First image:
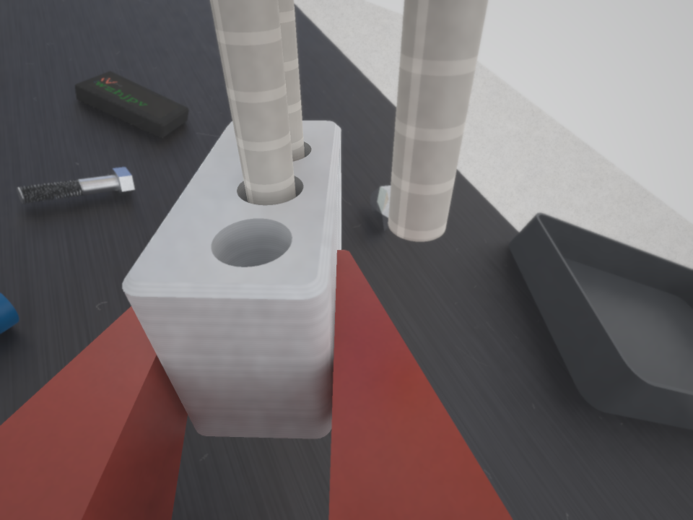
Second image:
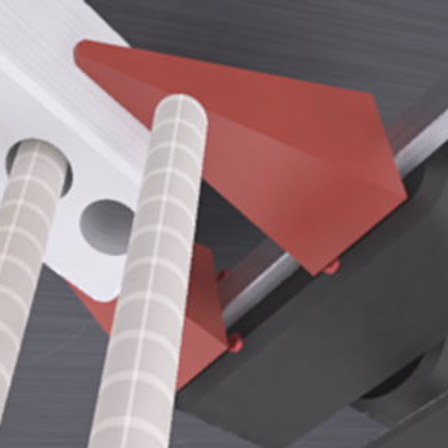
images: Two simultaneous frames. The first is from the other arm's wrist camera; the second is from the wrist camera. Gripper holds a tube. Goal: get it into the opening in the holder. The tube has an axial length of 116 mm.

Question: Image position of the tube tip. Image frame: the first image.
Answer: [416, 224]
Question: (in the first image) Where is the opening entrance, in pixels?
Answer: [252, 240]
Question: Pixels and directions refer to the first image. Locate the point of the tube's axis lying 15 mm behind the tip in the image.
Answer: [428, 135]
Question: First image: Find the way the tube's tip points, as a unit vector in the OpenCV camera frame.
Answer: [0.01, 0.77, 0.64]
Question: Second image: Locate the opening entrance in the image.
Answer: [111, 228]
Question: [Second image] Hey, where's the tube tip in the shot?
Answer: [180, 121]
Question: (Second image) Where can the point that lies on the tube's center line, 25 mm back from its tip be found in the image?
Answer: [168, 199]
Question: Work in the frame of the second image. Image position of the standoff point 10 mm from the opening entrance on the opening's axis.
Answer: [105, 258]
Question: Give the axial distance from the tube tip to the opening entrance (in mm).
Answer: 0.7 mm
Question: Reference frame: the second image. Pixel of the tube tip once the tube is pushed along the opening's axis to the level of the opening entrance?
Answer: [181, 119]
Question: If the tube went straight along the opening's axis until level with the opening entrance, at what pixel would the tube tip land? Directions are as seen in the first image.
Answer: [416, 228]
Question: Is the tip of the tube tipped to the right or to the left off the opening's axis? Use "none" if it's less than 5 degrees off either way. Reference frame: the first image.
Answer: none
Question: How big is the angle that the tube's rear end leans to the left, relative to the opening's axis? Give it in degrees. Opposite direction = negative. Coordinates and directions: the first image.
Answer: 1
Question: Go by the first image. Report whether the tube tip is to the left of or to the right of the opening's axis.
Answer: right
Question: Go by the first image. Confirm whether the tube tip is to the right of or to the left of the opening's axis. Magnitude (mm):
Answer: right, 26.4 mm
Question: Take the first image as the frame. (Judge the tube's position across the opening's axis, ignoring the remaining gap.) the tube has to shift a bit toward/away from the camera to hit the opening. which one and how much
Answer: toward, 2.8 mm
